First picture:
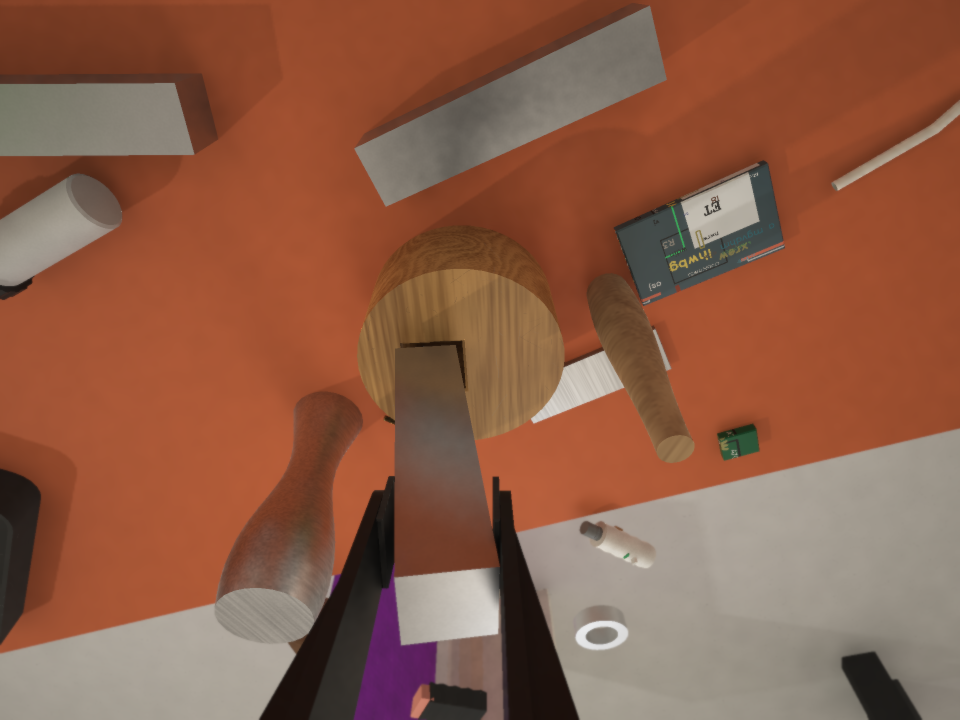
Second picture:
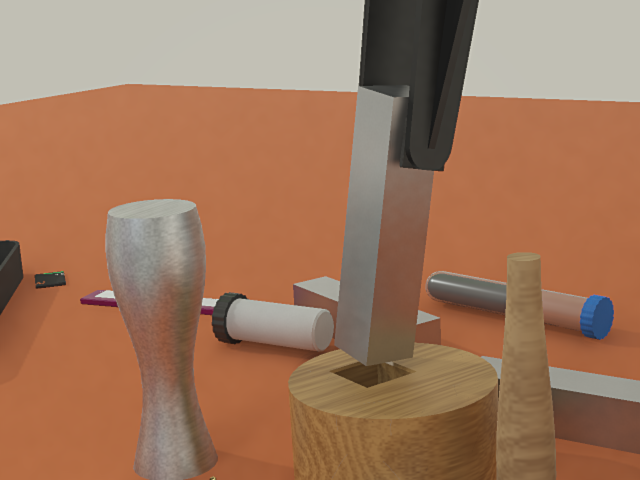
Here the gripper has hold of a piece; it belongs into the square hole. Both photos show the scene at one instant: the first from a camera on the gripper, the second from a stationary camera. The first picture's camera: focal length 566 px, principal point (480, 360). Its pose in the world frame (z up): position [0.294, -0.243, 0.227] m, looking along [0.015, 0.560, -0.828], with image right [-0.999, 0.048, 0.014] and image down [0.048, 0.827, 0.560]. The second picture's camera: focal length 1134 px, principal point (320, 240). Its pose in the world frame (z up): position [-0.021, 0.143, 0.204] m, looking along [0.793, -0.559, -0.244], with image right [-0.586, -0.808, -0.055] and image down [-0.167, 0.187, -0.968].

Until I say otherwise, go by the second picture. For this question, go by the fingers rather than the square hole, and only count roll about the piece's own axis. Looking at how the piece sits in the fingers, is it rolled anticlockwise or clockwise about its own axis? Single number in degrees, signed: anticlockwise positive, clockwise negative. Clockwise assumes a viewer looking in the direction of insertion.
-1
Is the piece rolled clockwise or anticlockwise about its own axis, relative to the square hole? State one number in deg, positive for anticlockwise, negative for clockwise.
-3
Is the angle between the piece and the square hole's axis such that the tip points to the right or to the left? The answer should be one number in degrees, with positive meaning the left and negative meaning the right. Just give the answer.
+8
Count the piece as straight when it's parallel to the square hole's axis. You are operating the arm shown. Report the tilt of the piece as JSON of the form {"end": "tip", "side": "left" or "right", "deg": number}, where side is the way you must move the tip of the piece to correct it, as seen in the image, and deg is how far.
{"end": "tip", "side": "right", "deg": 8}
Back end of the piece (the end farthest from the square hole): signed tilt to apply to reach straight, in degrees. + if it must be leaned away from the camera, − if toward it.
2°
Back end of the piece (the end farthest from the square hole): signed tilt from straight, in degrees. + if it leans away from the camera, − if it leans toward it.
-2°
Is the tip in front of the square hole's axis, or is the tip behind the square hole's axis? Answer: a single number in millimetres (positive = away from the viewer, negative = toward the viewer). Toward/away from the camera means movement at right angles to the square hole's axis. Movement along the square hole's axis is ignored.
+3.7
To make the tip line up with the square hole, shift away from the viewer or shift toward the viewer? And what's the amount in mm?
3.7 mm toward
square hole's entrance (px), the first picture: (435, 367)
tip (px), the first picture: (426, 372)
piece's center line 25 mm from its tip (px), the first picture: (430, 408)
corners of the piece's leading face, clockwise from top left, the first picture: (395, 348), (455, 344), (456, 395), (399, 399)
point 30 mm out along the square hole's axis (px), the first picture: (430, 416)
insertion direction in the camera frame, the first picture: [-0.01, -0.56, 0.83]
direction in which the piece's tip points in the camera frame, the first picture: [-0.13, -0.48, 0.87]
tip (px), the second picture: (373, 351)
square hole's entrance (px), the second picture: (372, 371)
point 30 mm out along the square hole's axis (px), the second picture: (369, 299)
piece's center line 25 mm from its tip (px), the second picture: (379, 292)
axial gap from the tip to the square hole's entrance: 7.0 mm
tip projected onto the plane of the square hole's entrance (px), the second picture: (374, 367)
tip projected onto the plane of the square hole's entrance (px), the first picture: (428, 362)
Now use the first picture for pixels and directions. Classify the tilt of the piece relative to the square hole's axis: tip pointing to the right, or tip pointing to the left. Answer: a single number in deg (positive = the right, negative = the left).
-6
